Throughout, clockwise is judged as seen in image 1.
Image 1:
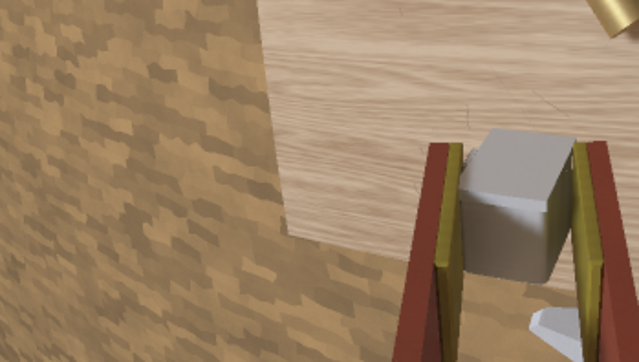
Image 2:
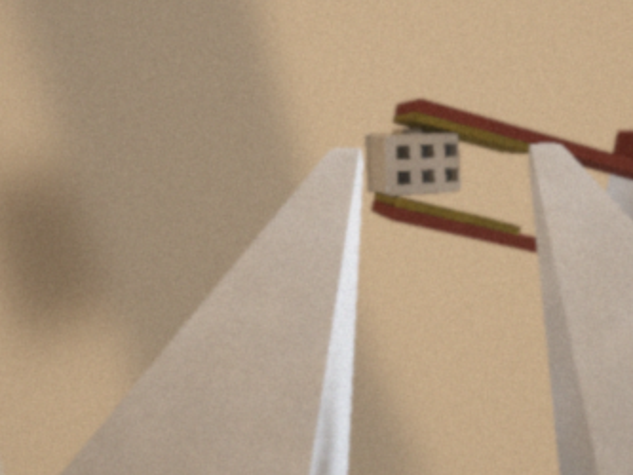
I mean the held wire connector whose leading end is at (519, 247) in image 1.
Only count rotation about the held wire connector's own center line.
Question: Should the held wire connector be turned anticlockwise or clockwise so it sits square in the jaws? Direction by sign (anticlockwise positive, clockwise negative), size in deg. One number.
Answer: +17
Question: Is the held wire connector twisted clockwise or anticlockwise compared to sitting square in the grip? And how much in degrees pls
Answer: 17° clockwise
